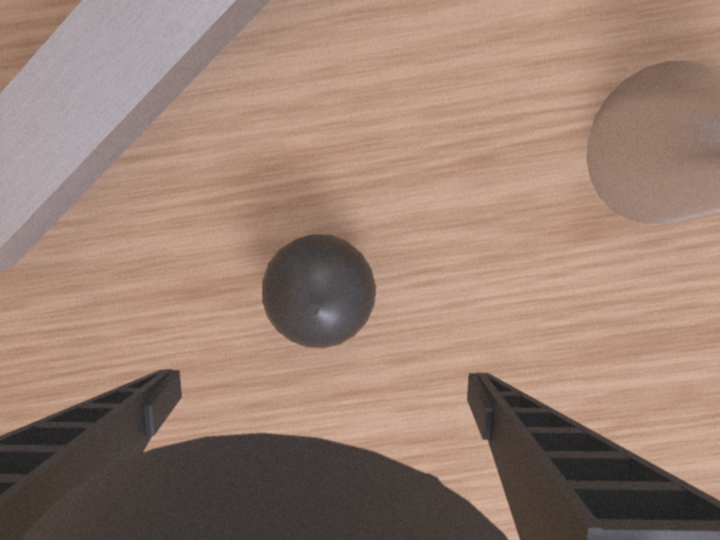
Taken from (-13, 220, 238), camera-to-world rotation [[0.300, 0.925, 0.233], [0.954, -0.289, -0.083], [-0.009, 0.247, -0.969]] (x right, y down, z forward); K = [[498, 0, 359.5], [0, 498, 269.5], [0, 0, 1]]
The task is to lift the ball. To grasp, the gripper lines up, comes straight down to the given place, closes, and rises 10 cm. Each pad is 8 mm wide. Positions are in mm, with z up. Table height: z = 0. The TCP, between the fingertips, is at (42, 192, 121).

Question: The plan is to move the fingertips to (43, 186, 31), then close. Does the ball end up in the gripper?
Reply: Yes.

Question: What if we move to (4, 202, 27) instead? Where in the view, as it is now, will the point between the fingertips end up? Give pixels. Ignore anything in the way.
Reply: (334, 195)

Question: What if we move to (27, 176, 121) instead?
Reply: (247, 352)

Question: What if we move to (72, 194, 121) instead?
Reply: (366, 477)

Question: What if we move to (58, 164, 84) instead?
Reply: (269, 399)
